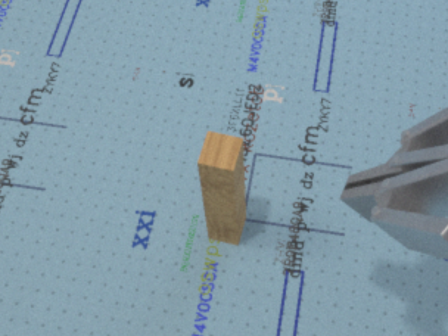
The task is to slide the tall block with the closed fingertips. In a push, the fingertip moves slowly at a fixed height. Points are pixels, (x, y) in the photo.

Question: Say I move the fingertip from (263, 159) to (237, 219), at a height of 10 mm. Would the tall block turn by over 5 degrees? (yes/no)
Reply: yes
